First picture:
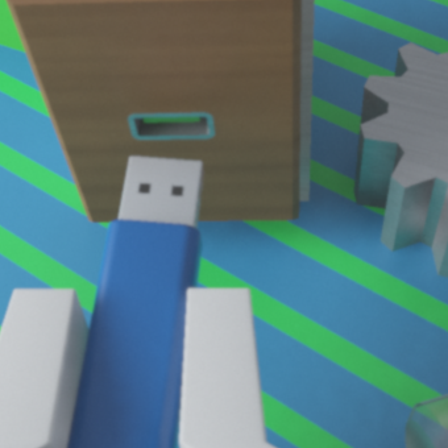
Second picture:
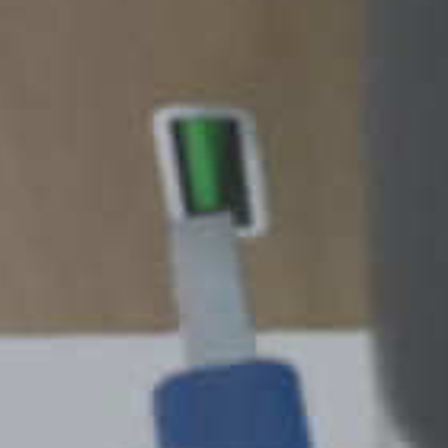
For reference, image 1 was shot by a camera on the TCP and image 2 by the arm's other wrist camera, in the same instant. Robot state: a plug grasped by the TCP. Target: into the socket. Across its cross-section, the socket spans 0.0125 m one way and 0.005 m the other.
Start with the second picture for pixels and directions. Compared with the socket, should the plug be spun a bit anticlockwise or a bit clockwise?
anticlockwise

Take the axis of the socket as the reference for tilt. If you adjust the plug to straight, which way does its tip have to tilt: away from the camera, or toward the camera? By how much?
Away from the camera, 3 degrees

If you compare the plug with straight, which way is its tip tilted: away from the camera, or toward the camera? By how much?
Toward the camera, 3 degrees

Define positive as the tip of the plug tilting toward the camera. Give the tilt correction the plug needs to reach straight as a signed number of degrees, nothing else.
-3

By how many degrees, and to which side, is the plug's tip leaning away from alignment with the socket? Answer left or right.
11 degrees, left

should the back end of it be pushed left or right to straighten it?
left
